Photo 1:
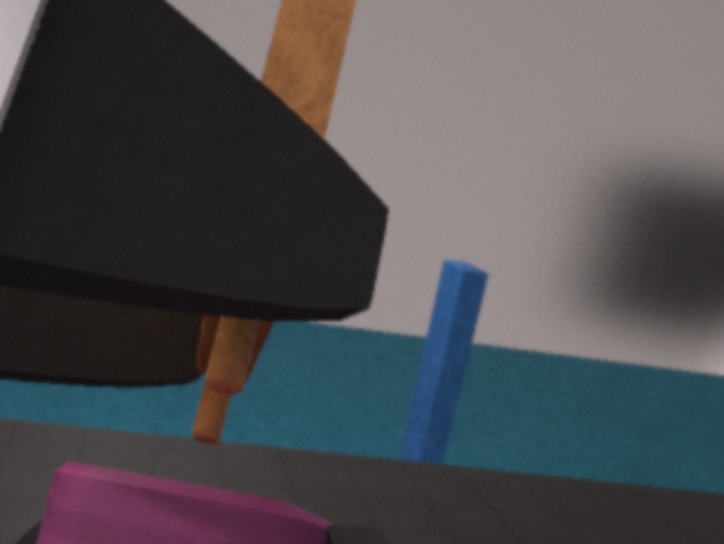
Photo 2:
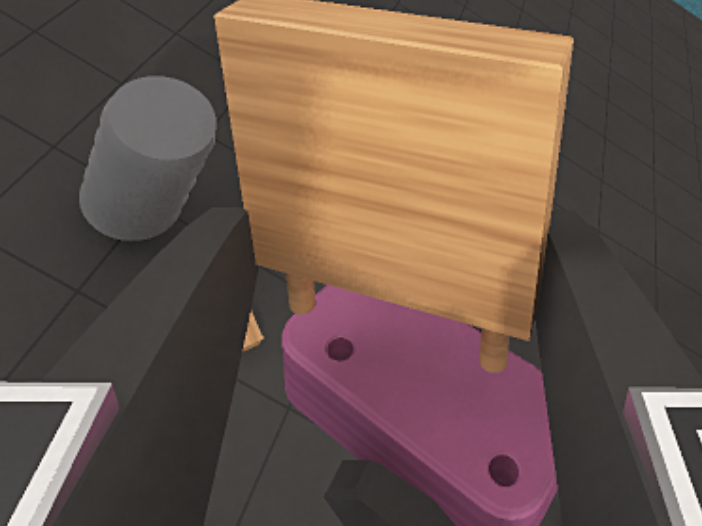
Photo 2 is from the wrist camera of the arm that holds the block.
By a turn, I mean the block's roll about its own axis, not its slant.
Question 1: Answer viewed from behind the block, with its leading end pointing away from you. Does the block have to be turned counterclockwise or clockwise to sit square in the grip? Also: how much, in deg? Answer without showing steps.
19.1° counterclockwise

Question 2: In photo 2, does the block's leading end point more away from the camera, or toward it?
Away

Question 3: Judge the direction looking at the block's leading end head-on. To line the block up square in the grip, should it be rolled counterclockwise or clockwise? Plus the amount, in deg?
19.1° clockwise

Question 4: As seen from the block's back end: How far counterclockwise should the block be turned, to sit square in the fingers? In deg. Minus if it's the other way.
19.1

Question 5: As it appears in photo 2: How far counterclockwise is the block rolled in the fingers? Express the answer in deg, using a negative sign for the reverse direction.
-19.1
